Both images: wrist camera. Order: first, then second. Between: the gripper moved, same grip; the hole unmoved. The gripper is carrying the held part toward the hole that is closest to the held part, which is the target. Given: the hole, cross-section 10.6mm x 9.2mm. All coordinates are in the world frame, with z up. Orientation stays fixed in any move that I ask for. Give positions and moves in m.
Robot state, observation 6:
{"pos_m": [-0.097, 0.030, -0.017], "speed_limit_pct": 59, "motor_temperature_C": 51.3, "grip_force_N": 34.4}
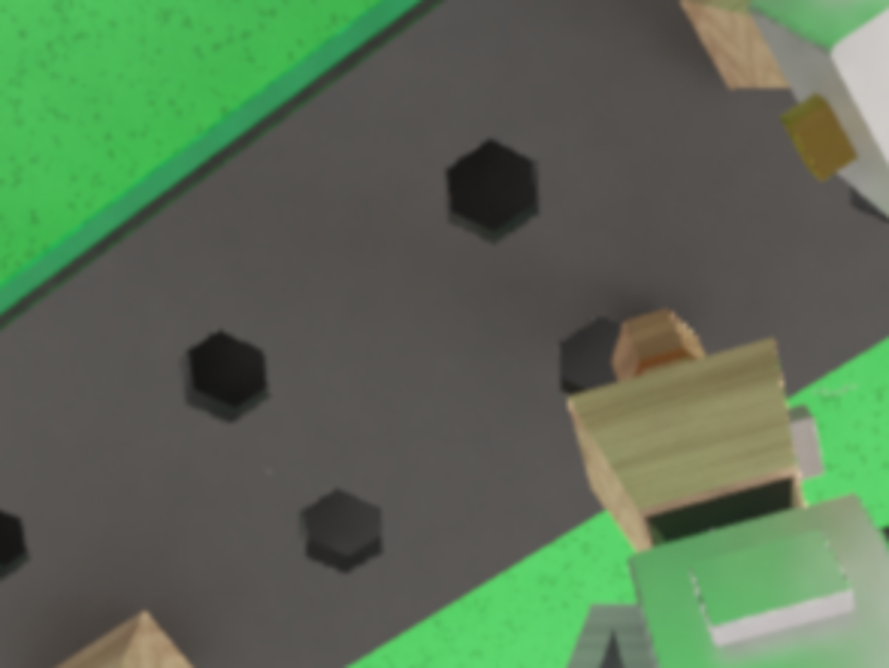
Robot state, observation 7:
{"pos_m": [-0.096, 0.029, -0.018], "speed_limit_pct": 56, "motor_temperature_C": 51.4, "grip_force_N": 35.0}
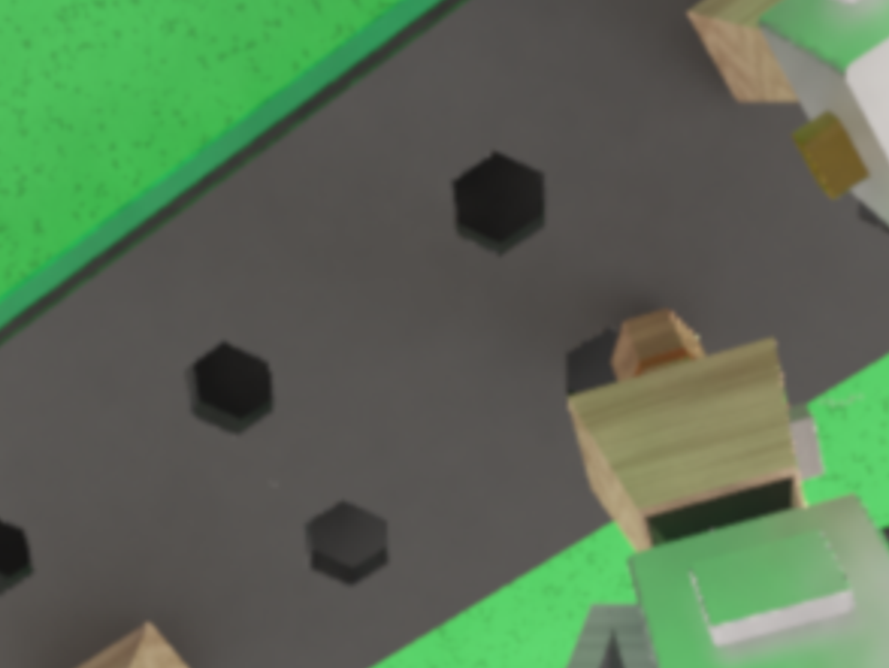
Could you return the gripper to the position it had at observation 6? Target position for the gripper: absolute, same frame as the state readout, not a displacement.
[-0.097, 0.030, -0.017]
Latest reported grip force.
35.0 N
